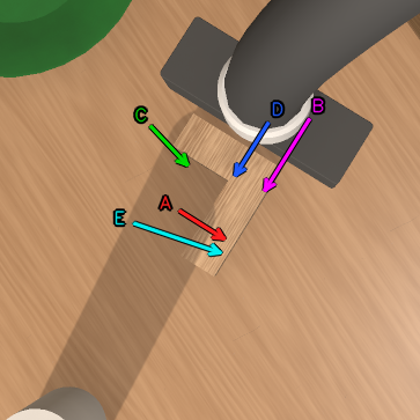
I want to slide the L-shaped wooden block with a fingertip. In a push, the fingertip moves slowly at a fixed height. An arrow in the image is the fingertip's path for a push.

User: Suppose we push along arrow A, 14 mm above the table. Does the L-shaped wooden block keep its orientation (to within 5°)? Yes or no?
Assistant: No
